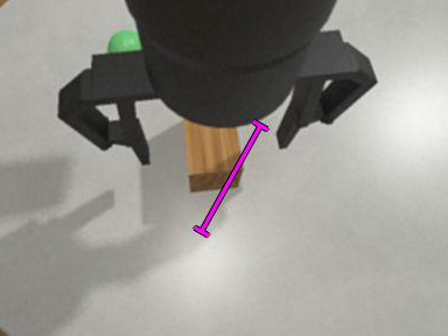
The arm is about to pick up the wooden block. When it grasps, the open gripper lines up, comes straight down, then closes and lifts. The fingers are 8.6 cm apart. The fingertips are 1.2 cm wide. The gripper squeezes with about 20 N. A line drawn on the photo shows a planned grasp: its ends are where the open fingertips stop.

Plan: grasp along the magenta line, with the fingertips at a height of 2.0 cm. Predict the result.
It slips out as the fingers close.
